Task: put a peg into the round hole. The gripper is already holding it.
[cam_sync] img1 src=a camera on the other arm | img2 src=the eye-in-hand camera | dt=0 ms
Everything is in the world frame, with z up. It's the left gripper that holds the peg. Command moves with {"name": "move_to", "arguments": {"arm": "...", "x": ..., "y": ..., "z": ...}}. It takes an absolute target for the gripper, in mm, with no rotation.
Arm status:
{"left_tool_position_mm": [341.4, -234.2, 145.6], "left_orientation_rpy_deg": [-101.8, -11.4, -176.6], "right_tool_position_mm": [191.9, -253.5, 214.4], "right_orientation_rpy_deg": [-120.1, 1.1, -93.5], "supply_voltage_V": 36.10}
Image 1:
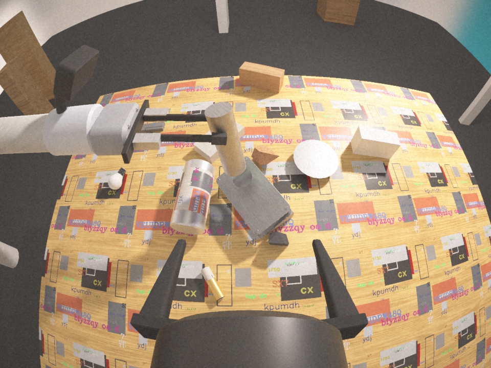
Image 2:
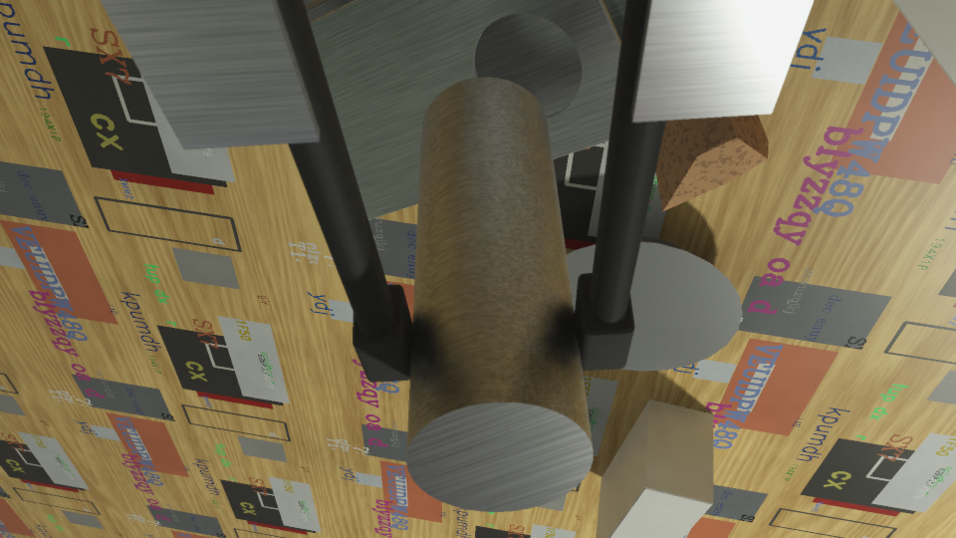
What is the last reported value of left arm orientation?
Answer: [-101.8, -11.4, -176.6]
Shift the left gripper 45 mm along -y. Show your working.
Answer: Now at [341.4, -234.2, 145.6]
Move by [0.0, -45.0, 0.0]
x: 341.4 + 0.0 = 341.4
y: -234.2 - 45.0 = -279.2
z: 145.6 + 0.0 = 145.6
Answer: {"name": "move_to", "arguments": {"arm": "left", "x": 341.4, "y": -279.2, "z": 145.6}}
